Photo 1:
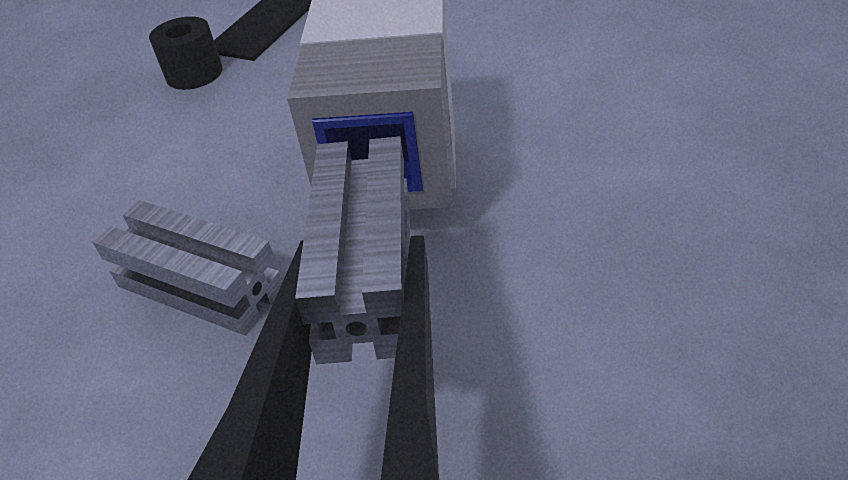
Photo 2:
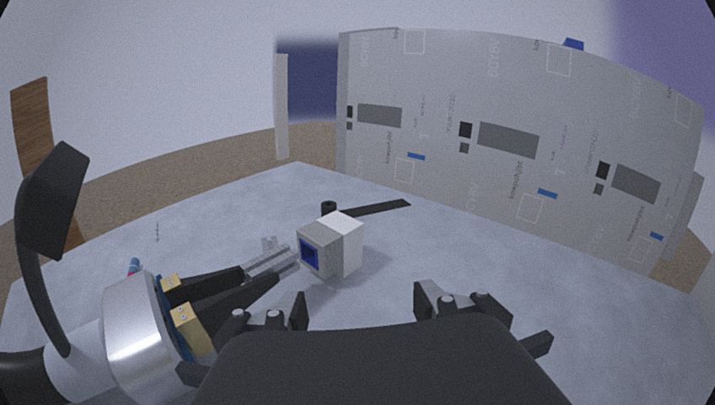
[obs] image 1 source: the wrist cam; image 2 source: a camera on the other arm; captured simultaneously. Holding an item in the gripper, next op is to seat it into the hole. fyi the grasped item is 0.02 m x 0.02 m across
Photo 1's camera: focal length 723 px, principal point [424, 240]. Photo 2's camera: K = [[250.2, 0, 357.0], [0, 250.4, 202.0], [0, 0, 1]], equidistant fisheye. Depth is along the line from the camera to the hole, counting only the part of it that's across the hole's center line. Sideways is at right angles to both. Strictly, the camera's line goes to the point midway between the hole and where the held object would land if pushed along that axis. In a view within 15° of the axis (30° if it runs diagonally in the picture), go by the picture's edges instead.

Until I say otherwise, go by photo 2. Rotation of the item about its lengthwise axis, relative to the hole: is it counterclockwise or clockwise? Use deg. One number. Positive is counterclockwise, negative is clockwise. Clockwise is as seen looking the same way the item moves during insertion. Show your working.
Across its leading end, its midline runs from [291, 247] to [293, 264]
Matched to the hole, that would run from [291, 247] to [293, 264]
So it's rolled about 0°
Answer: 0

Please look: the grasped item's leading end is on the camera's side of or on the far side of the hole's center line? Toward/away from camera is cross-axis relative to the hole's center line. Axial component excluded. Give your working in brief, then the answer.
Photo 2: leading end at [292, 255], hole at [308, 254]
Photo 1: leading end at [364, 173], hole at [369, 158]
Let g be the gap along the axis, d the offset away from photo 2's camera, and s the offset downward in photo 2
s ≈ -6.3 mm
In photo 2 it looks 13.3 mm out along the axis: 0.88 g + 0.47 d + 0.01 s = 13.3
In photo 1 it looks -0.7 mm across the axis (right is positive): -0.54 d + 0.84 s = -0.7
Solving: g = 19.7 mm, d = -8.5 mm
Answer: camera's side

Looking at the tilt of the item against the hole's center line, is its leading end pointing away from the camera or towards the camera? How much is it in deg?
away, 4 degrees

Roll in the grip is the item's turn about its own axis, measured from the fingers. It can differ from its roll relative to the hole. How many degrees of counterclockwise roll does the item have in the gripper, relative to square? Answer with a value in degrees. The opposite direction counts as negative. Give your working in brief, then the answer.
Across its leading end, its midline runs from [291, 247] to [293, 264]
Square in the fingers, that would run from [291, 247] to [293, 264]
So it's rolled about 0°
Answer: 0
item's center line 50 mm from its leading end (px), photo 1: [356, 327]
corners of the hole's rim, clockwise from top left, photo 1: [323, 128], [403, 123], [412, 185], [337, 189]
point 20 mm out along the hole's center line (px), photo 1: [363, 206]
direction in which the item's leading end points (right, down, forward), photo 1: [-0.03, -0.67, 0.74]
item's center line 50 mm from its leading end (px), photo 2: [247, 280]
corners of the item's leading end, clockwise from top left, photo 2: [285, 242], [298, 251], [300, 269], [286, 259]
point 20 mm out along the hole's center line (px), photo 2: [292, 263]
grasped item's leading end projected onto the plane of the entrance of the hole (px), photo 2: [308, 247]
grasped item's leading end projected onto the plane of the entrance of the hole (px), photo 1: [370, 126]
